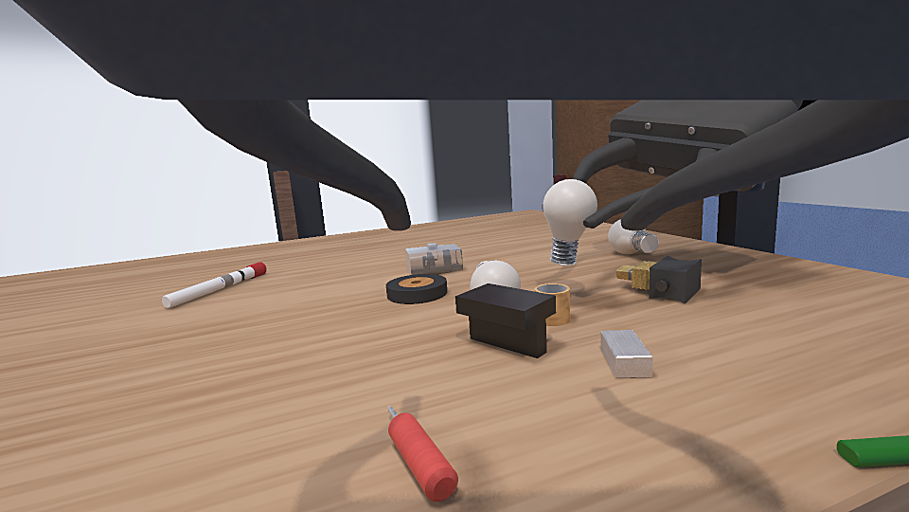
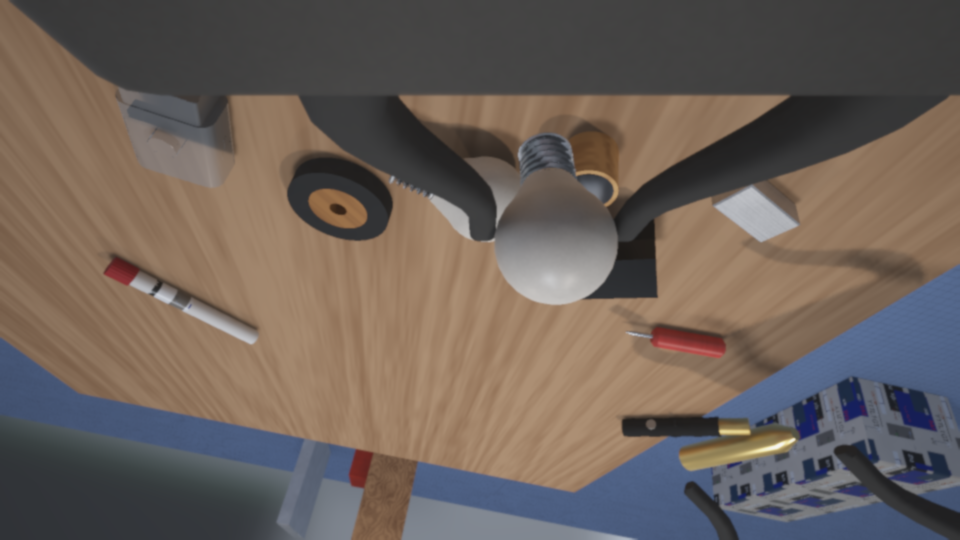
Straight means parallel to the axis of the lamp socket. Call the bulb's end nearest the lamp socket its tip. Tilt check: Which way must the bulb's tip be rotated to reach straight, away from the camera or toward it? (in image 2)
The tip must be rotated 2° toward the camera.

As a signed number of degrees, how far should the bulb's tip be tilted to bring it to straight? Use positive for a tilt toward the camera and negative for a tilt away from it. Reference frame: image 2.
+2°

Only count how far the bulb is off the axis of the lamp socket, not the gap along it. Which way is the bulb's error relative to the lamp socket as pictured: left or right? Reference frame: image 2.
Left

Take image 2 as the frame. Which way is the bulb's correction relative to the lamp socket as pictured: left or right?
Right

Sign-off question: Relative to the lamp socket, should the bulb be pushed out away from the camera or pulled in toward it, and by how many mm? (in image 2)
Out away from the camera, 26.2 mm

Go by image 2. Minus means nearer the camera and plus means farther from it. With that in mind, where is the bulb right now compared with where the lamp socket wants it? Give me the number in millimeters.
-26.2 mm

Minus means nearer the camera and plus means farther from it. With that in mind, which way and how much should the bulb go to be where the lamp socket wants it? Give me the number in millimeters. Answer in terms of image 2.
+26.2 mm

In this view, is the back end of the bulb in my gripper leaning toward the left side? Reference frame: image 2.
No

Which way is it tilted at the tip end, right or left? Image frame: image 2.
left
